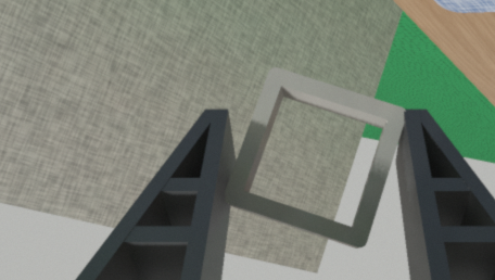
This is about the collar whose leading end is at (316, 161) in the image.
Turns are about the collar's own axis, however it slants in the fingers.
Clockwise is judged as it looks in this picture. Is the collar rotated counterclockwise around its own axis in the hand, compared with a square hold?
No

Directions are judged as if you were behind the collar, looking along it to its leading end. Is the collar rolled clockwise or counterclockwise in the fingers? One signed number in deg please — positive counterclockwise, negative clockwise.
-18.5

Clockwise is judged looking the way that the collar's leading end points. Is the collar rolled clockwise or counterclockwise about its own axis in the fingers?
Clockwise
